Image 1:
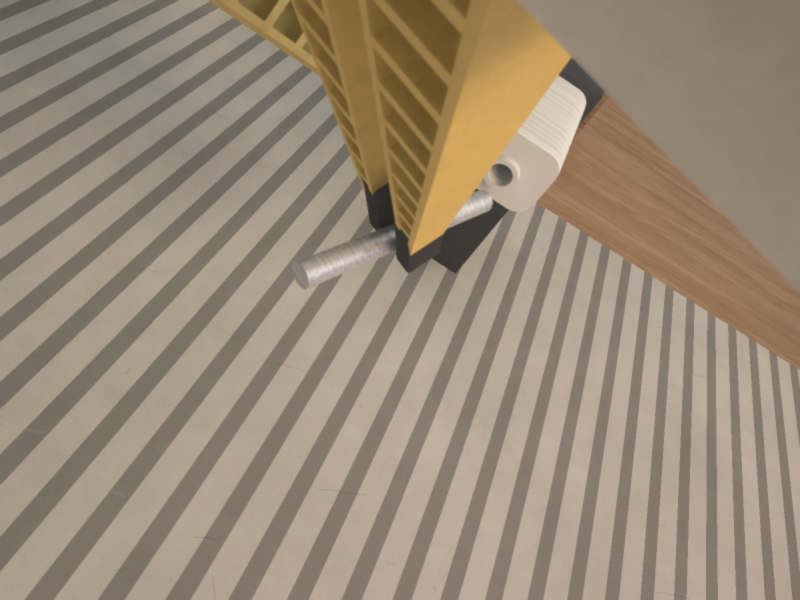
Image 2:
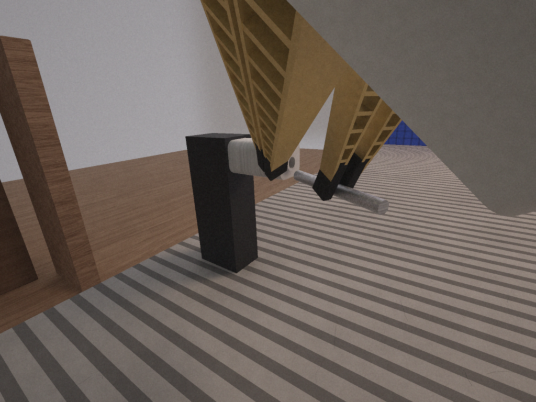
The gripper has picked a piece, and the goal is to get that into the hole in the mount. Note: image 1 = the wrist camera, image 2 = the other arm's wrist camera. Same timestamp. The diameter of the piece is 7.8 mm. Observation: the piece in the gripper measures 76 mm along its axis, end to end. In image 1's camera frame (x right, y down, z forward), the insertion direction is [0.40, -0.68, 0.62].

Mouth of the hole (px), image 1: (500, 175)
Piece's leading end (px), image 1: (483, 200)
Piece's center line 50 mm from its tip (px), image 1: (374, 245)
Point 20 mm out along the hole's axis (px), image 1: (482, 208)
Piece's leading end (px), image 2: (298, 175)
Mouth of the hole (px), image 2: (291, 162)
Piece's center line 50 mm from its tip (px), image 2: (346, 193)
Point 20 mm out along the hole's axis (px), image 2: (316, 165)
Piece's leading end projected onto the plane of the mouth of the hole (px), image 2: (292, 174)
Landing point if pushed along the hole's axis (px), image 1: (487, 193)
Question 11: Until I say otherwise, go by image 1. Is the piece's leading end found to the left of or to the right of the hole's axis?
Left
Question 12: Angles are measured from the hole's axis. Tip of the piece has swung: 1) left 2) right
2
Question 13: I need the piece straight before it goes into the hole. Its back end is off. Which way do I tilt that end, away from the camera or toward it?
Away from the camera.
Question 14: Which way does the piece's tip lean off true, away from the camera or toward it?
Away
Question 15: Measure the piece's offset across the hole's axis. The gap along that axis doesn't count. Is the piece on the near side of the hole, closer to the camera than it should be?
No
